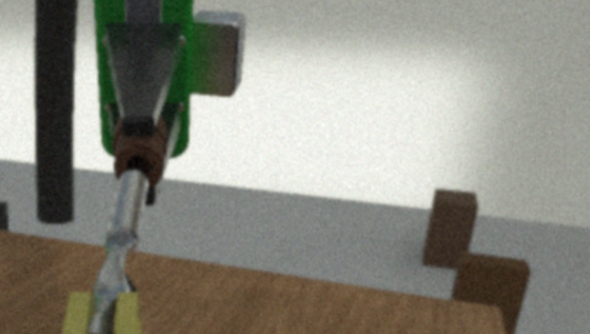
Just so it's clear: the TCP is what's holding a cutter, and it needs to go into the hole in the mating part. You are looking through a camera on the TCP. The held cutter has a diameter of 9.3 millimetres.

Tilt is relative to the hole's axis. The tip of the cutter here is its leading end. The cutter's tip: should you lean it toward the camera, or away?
away
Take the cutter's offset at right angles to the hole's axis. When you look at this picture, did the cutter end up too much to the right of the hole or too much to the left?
left
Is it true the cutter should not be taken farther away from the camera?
No
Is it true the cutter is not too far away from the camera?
Yes
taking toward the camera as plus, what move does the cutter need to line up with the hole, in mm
-11.4 mm
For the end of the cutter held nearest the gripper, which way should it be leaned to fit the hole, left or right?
right
